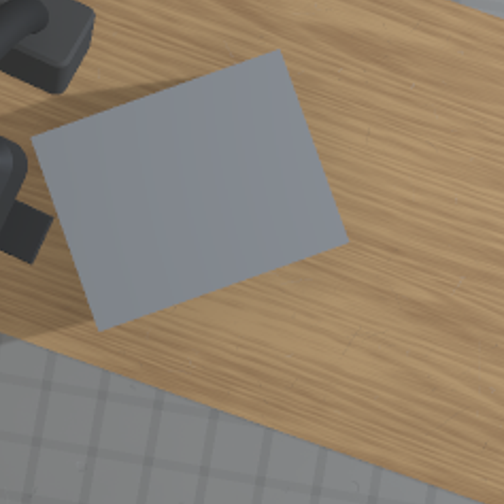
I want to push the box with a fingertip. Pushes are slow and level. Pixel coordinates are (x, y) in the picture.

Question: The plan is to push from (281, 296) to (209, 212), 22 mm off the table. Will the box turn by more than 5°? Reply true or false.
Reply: false
